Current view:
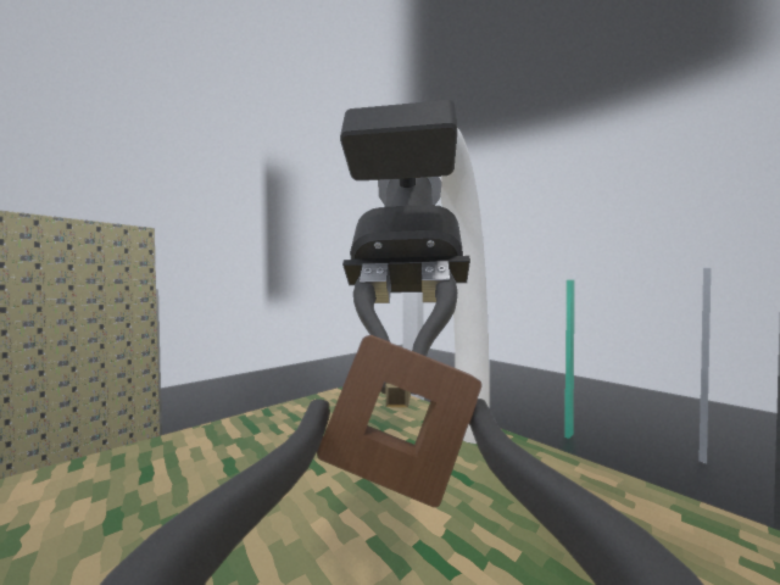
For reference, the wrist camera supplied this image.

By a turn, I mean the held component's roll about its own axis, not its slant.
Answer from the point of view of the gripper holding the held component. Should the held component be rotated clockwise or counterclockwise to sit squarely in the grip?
counterclockwise
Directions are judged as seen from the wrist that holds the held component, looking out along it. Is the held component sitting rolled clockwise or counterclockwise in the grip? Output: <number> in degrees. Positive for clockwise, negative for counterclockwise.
+21.7
